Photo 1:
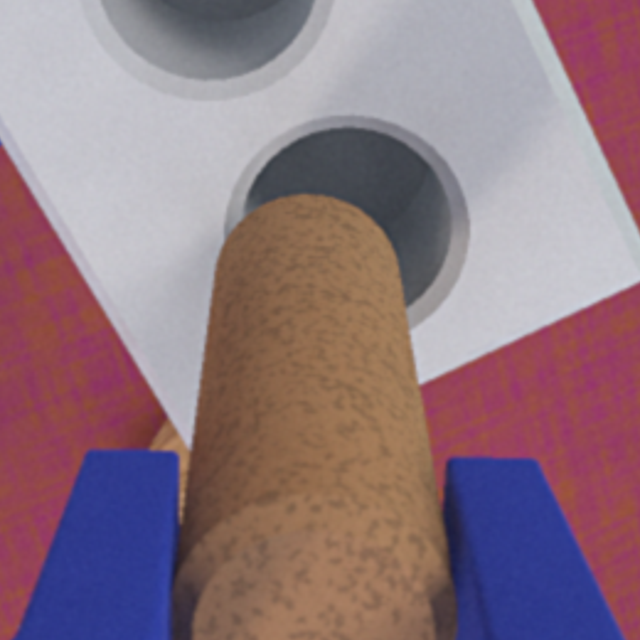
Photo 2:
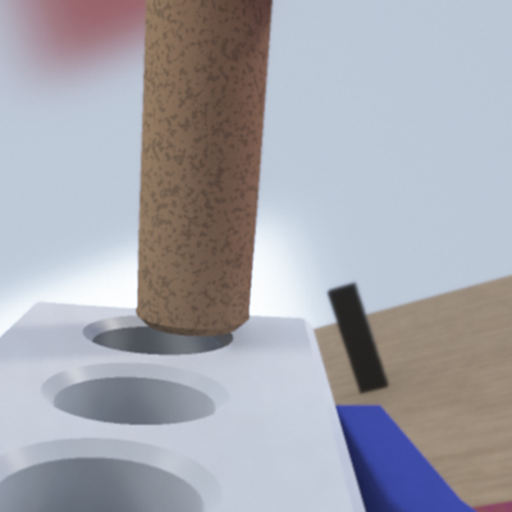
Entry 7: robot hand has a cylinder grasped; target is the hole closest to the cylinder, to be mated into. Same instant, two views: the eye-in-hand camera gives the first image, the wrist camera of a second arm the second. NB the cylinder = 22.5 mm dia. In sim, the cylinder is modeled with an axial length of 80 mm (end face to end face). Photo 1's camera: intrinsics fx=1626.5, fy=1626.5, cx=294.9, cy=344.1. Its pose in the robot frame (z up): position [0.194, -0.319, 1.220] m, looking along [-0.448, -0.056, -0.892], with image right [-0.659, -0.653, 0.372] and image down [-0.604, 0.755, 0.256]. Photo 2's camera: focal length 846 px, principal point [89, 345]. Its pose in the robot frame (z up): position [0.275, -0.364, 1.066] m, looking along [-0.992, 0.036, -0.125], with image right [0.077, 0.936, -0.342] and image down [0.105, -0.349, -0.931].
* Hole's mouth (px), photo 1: [346, 234]
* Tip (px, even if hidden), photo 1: [306, 278]
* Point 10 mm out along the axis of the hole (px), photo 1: [349, 263]
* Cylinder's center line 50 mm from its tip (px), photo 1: [310, 461]
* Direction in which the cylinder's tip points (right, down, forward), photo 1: [0.00, -0.38, 0.92]
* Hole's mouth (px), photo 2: [157, 333]
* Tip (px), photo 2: [191, 323]
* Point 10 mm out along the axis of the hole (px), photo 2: [159, 284]
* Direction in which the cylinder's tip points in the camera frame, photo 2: [-0.02, 0.96, 0.29]
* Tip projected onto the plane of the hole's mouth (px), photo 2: [191, 332]
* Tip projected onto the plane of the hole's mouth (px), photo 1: [306, 272]

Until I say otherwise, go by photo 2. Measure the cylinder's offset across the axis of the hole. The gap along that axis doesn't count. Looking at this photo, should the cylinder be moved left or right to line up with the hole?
It should be moved left.

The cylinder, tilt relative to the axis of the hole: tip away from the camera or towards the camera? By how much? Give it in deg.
Away, 1°

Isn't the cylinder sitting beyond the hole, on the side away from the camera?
Yes

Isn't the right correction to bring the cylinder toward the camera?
Yes

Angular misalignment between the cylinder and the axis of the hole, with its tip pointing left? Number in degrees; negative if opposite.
0

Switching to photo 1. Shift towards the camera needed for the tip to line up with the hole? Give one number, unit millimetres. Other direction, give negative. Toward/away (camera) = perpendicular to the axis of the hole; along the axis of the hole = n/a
4.6
